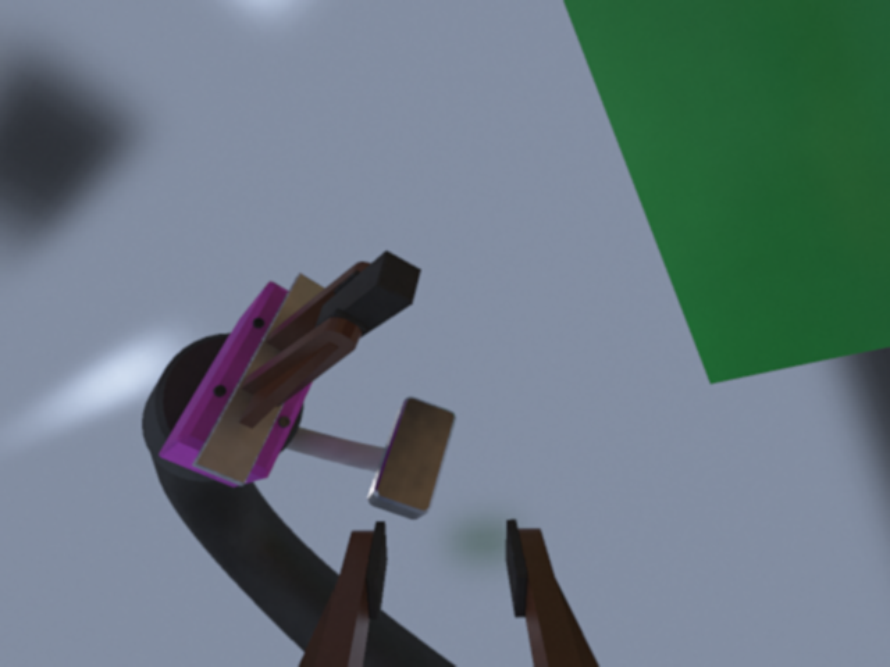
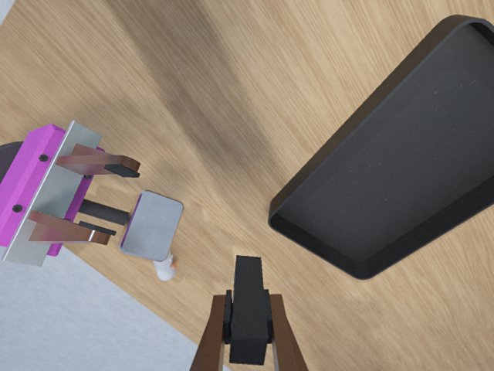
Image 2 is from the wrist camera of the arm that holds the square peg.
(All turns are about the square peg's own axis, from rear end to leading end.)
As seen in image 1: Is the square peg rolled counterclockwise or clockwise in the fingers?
Counterclockwise

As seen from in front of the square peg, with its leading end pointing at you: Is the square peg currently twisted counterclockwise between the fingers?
Yes
